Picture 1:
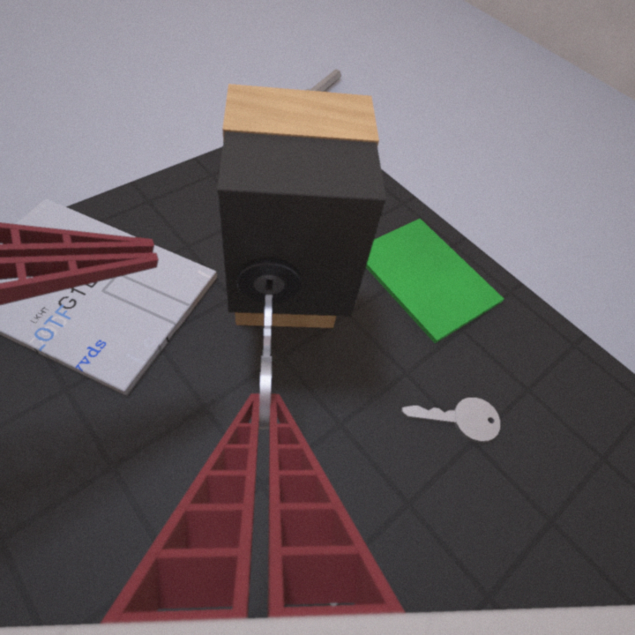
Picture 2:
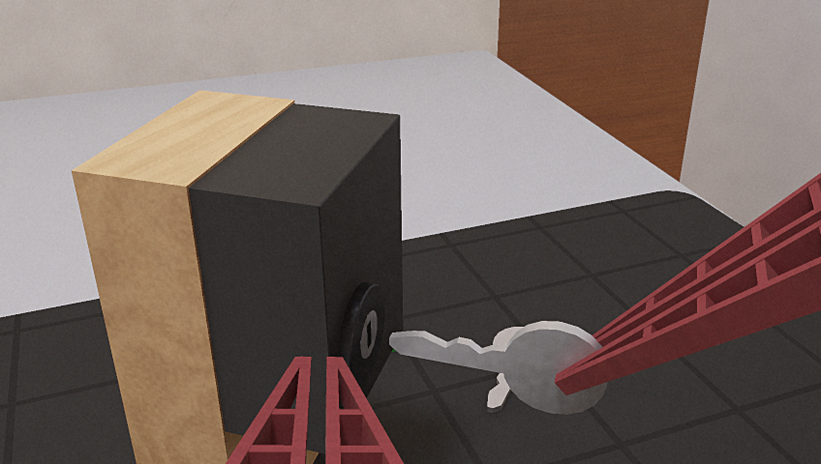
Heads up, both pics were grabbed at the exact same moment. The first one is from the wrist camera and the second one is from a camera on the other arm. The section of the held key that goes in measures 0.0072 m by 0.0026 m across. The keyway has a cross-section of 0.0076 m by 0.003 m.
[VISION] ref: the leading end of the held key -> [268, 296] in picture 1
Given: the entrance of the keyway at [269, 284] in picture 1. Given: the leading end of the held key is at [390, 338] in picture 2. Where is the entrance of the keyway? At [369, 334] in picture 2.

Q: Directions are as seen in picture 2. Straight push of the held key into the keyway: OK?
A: Yes. It's lined up and straight, so push it straight in.
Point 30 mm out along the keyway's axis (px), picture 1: [267, 345]
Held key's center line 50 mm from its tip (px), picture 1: [264, 407]
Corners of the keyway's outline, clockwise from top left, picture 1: [265, 279], [272, 279], [272, 290], [265, 290]
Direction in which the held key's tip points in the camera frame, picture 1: [-0.03, -0.83, 0.56]
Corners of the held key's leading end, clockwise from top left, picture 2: [392, 332], [392, 339], [389, 344], [389, 338]
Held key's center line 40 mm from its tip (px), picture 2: [539, 365]
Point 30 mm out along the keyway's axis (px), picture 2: [477, 354]
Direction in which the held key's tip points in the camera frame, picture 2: [-0.95, -0.14, 0.26]
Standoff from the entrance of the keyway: 0.0062 m
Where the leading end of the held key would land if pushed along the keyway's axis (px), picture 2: [369, 334]
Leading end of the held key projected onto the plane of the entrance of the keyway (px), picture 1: [269, 284]

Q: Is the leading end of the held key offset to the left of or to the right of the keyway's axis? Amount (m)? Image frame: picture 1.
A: 0.0000 m
